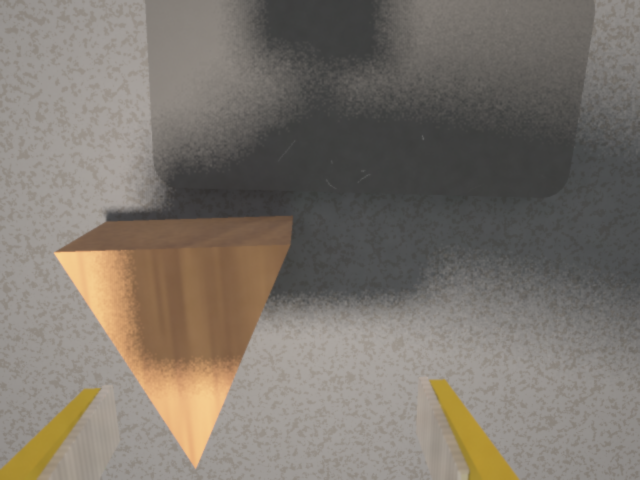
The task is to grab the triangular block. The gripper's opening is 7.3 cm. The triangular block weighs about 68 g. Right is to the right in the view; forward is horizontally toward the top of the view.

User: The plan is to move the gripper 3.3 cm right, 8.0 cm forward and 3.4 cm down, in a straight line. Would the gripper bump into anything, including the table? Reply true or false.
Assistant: false
